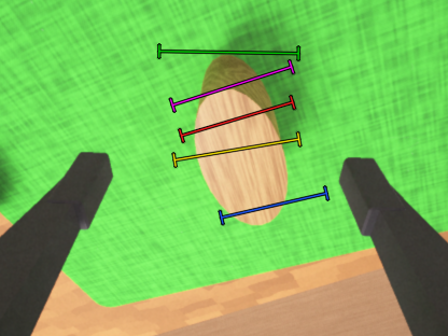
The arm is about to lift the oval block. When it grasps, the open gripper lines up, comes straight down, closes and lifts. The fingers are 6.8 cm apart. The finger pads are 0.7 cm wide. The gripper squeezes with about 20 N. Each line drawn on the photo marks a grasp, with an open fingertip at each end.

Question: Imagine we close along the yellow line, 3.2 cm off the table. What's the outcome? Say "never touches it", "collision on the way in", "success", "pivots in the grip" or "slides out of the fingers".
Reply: success
